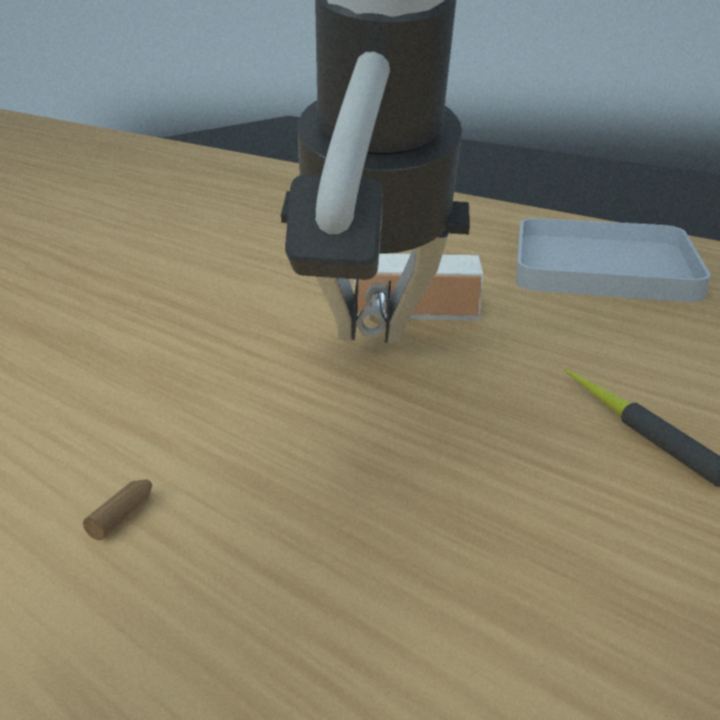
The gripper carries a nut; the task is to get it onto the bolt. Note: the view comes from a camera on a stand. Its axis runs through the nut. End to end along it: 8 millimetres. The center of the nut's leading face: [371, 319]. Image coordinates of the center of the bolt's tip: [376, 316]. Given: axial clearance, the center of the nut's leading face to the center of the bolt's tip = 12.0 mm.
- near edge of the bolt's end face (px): [377, 309]
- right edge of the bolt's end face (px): [384, 317]
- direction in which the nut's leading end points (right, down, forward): [0.05, -0.35, 0.94]
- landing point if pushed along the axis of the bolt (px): [372, 311]
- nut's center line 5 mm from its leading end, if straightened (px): [371, 322]
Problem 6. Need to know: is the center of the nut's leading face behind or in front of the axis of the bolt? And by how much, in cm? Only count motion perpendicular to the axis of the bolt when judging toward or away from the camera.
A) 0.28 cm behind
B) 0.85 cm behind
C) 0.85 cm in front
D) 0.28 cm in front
D
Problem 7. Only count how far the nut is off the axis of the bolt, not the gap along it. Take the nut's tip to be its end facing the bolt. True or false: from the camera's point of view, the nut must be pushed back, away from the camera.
True
